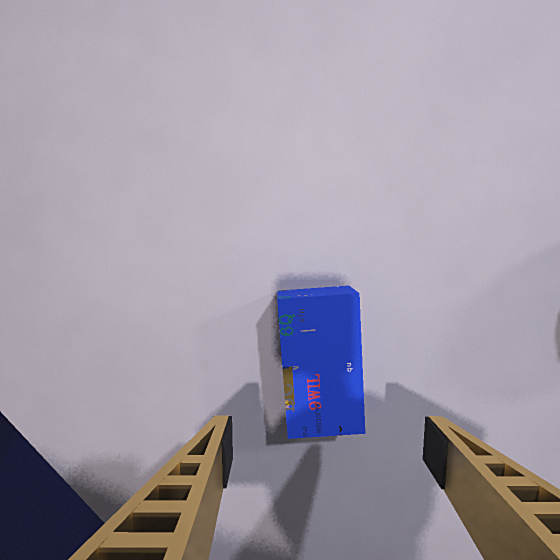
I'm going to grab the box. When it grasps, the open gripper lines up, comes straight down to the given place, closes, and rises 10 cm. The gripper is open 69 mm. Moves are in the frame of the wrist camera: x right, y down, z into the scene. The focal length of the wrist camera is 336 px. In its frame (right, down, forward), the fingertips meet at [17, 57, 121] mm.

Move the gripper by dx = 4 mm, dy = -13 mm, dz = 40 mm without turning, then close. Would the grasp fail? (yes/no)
yes
